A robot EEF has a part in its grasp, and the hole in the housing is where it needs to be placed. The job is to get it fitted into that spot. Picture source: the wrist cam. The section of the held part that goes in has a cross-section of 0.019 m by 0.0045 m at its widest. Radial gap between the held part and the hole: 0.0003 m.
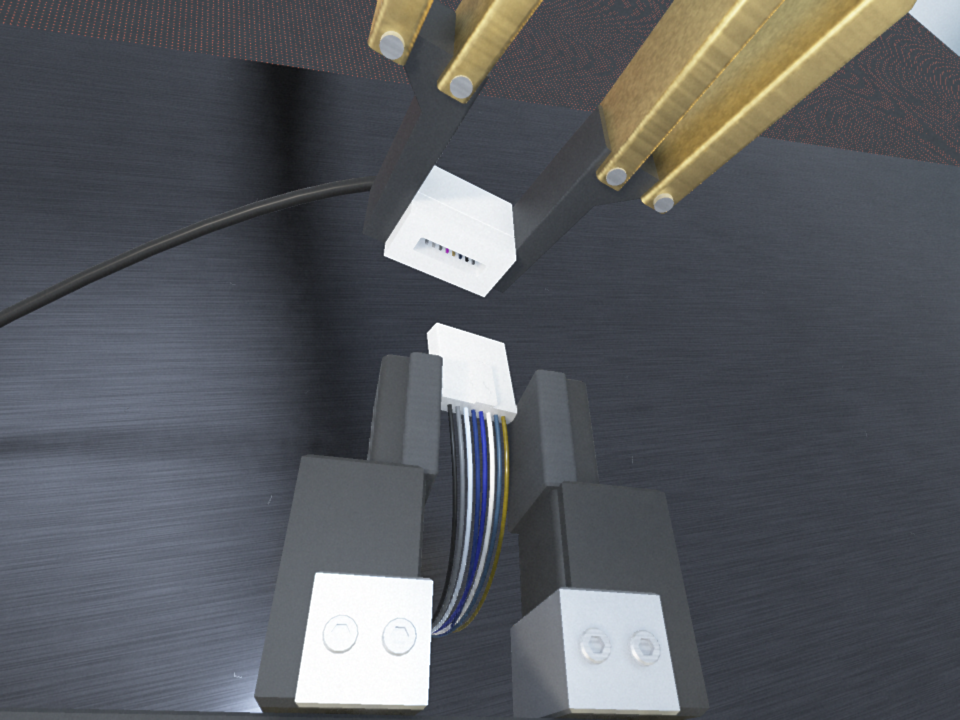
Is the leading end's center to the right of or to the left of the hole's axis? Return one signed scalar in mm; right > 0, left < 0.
4.2

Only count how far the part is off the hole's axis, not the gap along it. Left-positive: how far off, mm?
-4.2 mm

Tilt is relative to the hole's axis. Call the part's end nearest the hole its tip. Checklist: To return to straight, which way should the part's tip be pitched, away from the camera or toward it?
The tip should be pitched 4.2° away from the camera.

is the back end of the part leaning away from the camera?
yes

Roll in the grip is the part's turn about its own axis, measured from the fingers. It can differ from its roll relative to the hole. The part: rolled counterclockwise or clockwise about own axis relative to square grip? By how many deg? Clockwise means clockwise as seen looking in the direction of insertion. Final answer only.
clockwise, 21.2°

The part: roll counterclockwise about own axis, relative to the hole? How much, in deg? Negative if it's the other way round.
-3.3

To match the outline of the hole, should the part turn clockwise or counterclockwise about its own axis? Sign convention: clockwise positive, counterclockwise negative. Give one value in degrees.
-3.3

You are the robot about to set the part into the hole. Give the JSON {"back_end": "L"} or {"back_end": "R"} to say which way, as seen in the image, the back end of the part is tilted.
{"back_end": "R"}

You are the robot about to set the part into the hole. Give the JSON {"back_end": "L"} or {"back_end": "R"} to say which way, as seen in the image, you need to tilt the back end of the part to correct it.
{"back_end": "L"}
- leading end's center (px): [466, 337]
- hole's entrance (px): [450, 257]
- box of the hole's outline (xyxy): [412, 236, 487, 277]
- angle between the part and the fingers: 7.8°
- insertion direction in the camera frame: [-0.02, -0.79, 0.61]
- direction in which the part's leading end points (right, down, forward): [-0.13, -0.83, 0.55]

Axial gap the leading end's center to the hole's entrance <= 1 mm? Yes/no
no
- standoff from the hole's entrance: 27.8 mm
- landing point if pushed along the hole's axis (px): [466, 256]
